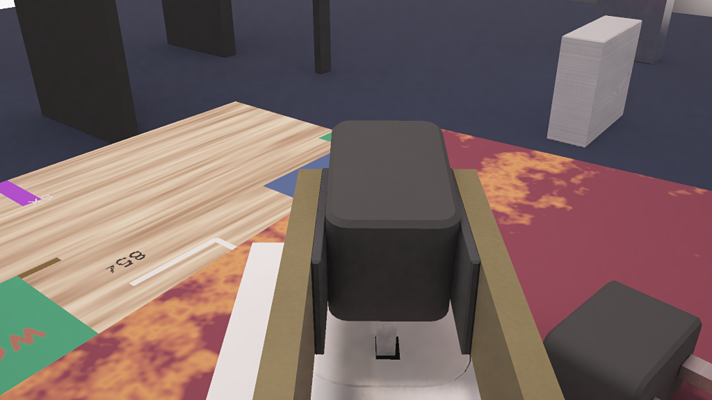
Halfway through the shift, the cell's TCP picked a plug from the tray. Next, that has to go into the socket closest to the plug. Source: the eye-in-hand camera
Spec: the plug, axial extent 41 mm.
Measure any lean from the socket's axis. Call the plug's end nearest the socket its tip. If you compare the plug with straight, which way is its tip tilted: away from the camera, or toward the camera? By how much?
Away from the camera, 8 degrees
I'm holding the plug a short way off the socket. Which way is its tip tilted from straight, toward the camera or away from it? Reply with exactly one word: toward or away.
away
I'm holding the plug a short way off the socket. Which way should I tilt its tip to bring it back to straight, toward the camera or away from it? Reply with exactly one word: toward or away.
toward
